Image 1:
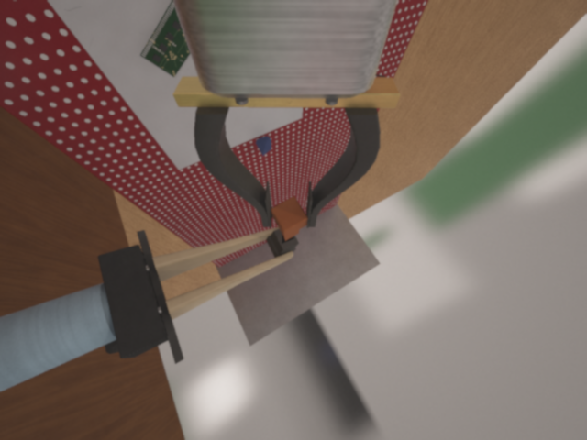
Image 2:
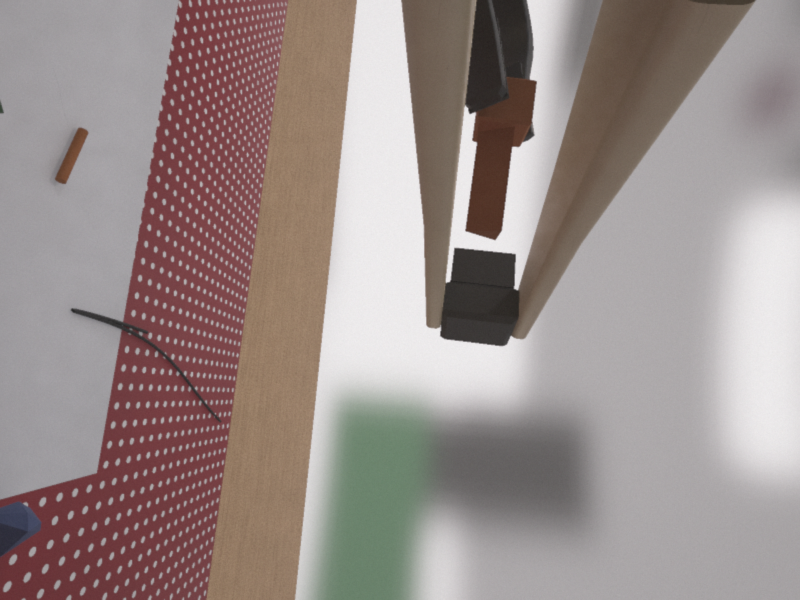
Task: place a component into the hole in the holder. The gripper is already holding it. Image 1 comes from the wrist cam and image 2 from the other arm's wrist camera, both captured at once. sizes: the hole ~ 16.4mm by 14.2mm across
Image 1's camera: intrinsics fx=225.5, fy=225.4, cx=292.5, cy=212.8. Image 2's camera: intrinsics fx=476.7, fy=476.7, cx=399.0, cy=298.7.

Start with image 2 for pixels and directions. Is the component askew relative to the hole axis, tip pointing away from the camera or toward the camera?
Away

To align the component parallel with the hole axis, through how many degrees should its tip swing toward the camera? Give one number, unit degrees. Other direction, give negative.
21

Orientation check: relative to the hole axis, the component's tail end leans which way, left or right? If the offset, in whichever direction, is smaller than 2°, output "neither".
Right

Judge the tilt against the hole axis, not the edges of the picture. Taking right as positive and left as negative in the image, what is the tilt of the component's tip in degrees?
-3°

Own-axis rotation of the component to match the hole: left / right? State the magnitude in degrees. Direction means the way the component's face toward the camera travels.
Left, 3°

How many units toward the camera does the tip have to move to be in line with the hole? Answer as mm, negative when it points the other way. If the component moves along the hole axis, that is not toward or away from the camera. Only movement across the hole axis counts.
-1.2

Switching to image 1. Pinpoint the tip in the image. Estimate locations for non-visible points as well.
(289, 233)

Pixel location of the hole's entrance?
(286, 237)

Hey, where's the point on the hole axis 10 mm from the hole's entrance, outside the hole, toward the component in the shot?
(289, 233)

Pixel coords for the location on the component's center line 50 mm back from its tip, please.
(289, 217)

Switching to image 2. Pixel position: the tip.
(487, 234)

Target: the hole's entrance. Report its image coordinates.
(481, 264)

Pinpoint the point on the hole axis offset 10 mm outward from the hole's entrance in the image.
(483, 243)

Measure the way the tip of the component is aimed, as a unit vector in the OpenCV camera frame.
[-0.14, 0.98, -0.12]

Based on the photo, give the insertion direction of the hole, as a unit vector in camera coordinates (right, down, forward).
[-0.15, 0.87, -0.46]

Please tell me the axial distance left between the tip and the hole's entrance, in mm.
13.4 mm

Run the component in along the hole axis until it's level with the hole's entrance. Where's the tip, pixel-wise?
(485, 262)

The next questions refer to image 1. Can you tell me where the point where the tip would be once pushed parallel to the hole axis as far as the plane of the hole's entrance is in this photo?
(285, 238)
